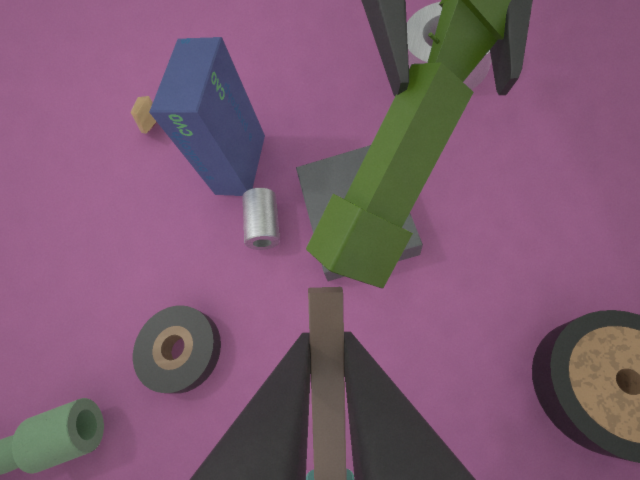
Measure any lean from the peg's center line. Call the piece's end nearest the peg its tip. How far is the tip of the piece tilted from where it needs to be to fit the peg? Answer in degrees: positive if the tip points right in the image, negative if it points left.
-28°
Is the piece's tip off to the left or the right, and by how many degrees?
The left, 28°
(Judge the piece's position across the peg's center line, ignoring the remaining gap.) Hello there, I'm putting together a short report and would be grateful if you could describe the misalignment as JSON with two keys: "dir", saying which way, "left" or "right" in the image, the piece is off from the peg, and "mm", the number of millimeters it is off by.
{"dir": "right", "mm": 5}
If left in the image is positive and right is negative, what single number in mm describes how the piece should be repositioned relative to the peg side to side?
+5 mm
